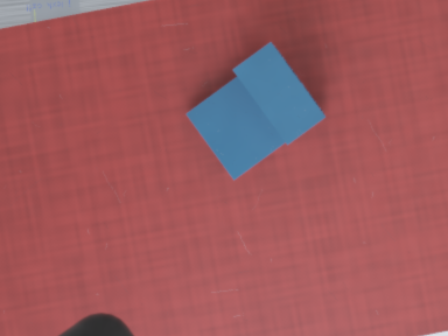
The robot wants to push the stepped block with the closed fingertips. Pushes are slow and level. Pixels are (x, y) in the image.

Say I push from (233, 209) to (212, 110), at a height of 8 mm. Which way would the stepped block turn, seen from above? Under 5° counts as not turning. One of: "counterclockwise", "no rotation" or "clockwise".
clockwise
